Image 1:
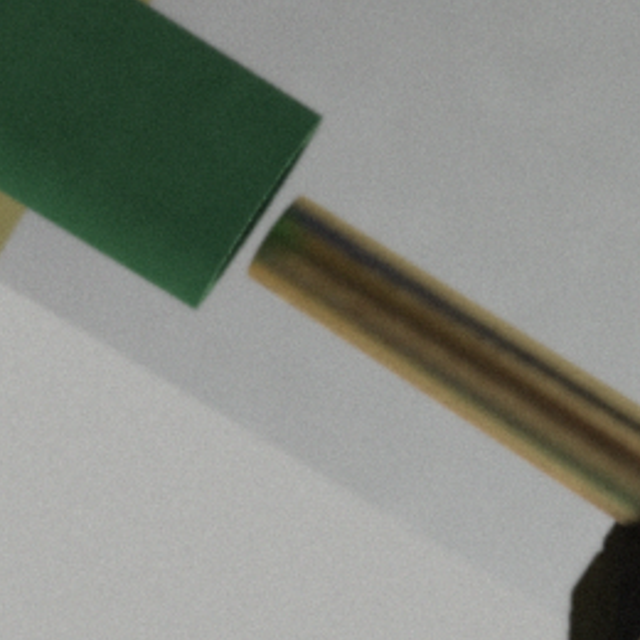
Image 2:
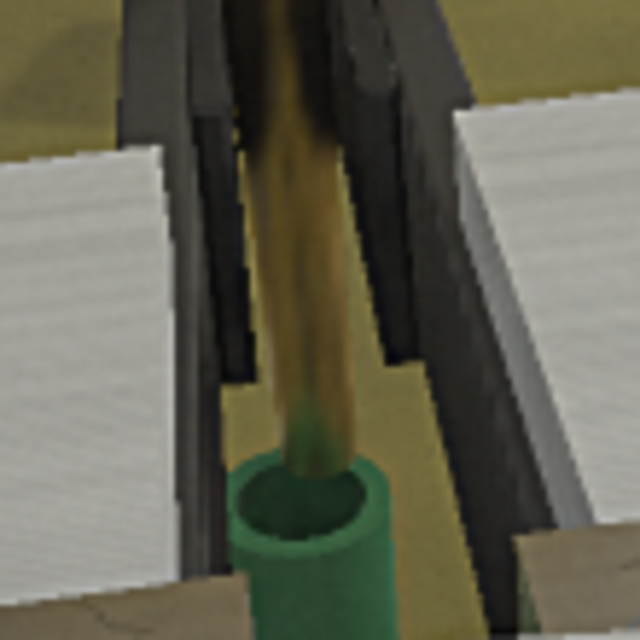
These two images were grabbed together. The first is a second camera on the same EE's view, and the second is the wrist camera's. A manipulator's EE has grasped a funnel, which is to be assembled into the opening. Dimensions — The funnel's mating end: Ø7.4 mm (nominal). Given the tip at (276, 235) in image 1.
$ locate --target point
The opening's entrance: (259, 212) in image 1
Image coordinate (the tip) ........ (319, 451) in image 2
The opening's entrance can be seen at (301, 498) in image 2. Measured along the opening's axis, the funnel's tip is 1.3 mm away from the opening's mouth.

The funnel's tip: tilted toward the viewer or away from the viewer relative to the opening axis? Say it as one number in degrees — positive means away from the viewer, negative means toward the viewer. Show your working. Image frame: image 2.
If it were straight, the funnel would be seen about 55° from end-on
It's seen about 47° from end-on
Its rear end leans 55 - 47 = 8° toward the viewer, so its tip points away from the viewer
Final answer: 8
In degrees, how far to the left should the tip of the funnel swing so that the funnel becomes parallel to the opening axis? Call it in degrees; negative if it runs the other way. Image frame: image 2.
1
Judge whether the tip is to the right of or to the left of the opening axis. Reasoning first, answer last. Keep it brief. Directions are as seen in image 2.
Tip at (319, 451), opening at (301, 498)
Gap along the axis ≈ 1.3 mm
Pushed straight in, it lands at (320, 466)
Its miss has a component of 21.9 px to the right
Scale that way ≈ 13.42 px/mm
Offset = 21.9 / 13.42 = 1.6 mm
Final answer: right
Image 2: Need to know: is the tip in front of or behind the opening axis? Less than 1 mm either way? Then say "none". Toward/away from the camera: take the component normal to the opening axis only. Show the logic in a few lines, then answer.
Image 2: tip at (319, 451), opening at (301, 498)
Image 1: tip at (276, 235), opening at (259, 212)
Let g be the gap along the axis, d the offset away from image 2's camera, and s the offset to the right in image 2
s ≈ 1.6 mm
In image 2 it looks 3.3 mm out along the axis: 0.81 g + 0.59 d = 3.3
In image 1 it looks 1.5 mm out along the axis: 1.0 g + 0.04 d + 0.01 s = 1.5
Solving: g = 1.3 mm, d = 3.8 mm
Final answer: behind
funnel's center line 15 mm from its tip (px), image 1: (488, 372)
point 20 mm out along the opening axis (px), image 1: (553, 396)
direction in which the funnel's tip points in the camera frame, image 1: [-0.83, -0.55, -0.07]
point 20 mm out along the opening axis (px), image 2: (282, 259)
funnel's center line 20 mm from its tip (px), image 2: (297, 236)
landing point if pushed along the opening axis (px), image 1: (256, 223)
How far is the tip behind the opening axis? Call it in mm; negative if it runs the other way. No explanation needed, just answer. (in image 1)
4.0
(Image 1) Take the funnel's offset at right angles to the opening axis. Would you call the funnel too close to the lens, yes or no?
No
